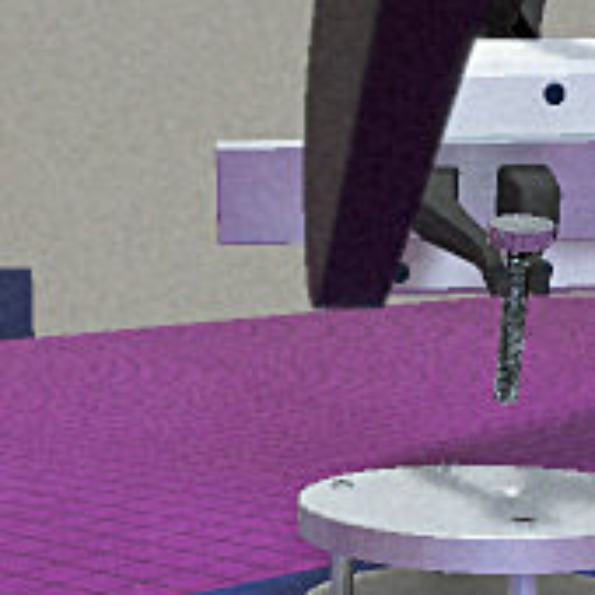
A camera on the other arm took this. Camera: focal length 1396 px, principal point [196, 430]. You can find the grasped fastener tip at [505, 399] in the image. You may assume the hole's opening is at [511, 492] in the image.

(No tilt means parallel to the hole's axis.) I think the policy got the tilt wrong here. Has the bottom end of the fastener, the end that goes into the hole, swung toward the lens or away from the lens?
away
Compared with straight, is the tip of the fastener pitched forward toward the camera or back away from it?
The tip is pitched back away from the camera.
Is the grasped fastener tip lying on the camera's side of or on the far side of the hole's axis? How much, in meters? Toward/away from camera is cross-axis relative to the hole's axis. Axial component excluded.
Can't tell exactly from this view: probably between 0.0090 m to the camera's side and 0.0070 m to the far side. I'd look again from closer, or from another side.
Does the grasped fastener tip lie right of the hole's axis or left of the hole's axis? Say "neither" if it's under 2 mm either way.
neither
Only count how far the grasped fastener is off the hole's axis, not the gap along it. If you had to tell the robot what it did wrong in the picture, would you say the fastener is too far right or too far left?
I'd say it's too far left.
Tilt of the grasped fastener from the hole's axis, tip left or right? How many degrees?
4° left
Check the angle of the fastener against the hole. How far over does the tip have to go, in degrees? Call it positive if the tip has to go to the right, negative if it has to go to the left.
+4°
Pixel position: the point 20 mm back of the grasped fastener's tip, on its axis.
[514, 303]
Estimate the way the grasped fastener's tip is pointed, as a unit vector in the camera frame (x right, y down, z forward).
[0.01, 0.90, 0.43]
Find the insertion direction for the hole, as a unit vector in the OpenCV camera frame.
[0.02, 0.99, 0.14]
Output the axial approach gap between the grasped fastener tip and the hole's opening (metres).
0.0188
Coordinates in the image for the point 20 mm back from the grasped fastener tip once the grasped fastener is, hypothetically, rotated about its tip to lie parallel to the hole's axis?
[506, 297]
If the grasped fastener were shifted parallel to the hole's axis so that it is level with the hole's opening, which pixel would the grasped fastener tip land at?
[504, 492]
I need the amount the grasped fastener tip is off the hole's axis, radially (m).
0.0017
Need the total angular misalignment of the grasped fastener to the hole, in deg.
17
